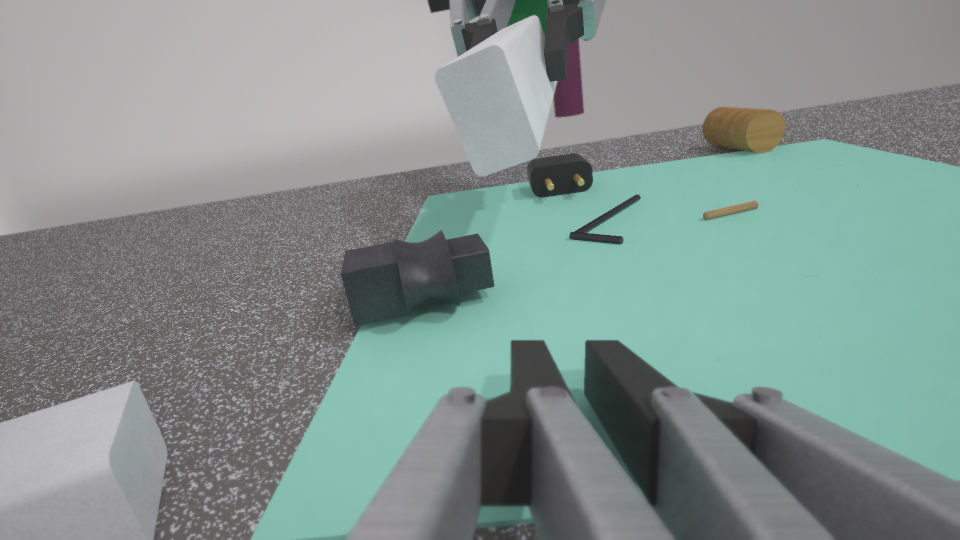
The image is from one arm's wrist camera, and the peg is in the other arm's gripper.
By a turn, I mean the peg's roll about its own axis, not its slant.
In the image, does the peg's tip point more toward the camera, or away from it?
Toward
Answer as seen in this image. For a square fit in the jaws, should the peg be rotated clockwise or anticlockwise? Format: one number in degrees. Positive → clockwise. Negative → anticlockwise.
13.0
